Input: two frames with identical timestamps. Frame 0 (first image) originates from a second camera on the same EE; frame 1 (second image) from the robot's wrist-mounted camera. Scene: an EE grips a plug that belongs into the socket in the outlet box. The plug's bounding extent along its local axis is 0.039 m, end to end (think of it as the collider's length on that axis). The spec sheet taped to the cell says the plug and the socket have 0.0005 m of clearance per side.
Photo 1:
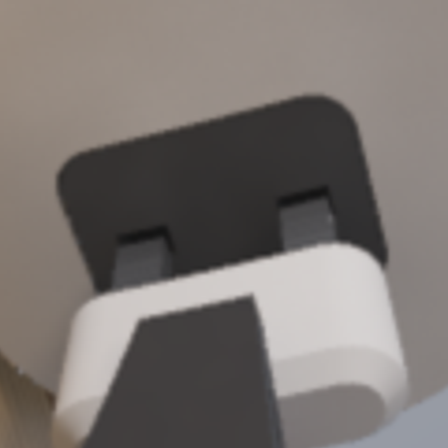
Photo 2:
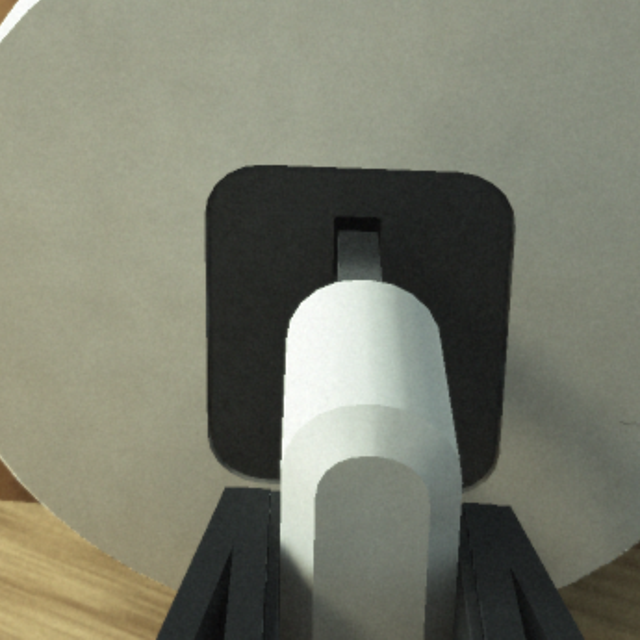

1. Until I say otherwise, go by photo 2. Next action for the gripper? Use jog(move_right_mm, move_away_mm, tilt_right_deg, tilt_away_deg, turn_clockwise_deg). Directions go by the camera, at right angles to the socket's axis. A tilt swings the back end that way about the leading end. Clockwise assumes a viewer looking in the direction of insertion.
jog(0.0, 0.0, 0, 0, 0)

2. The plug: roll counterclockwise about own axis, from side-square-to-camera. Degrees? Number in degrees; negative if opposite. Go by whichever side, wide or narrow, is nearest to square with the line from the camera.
-4
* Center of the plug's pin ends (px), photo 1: [225, 234]
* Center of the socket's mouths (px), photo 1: [225, 226]
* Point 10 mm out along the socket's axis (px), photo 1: [225, 268]
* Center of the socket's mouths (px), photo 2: [354, 336]
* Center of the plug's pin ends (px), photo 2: [354, 346]
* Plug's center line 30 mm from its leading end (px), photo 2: [363, 547]
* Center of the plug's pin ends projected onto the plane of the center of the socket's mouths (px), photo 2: [354, 336]
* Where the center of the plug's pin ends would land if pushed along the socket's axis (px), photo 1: [225, 226]
